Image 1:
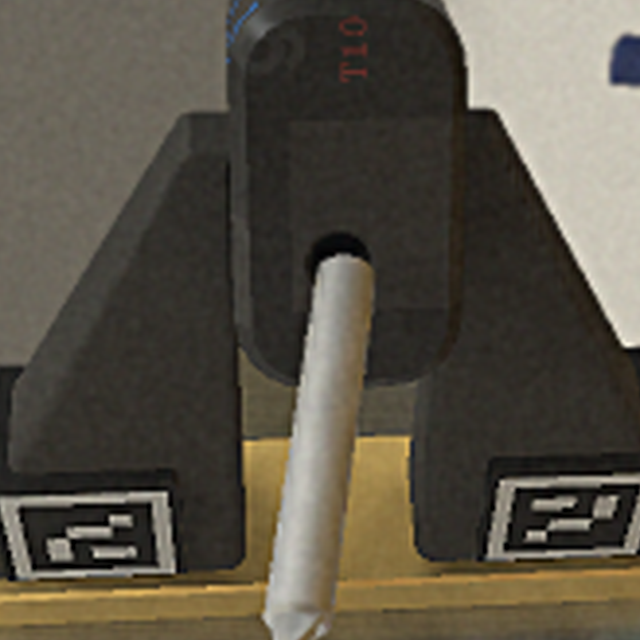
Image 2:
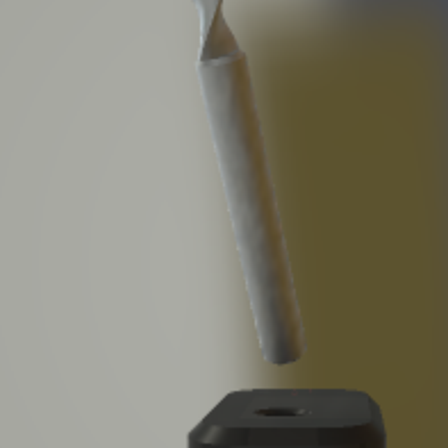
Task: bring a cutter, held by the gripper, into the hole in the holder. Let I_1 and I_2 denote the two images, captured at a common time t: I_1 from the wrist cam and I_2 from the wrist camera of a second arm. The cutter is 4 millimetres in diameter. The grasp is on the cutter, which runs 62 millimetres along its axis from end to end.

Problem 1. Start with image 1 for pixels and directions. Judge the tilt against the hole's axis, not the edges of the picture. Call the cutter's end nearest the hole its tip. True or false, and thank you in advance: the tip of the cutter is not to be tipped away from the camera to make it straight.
False

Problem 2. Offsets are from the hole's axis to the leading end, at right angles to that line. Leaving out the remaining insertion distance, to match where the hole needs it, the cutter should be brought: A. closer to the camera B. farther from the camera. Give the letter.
B

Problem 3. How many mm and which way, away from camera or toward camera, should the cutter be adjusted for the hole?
1.3 mm away from the camera.

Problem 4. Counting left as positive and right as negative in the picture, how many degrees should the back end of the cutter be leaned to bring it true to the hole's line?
-13°
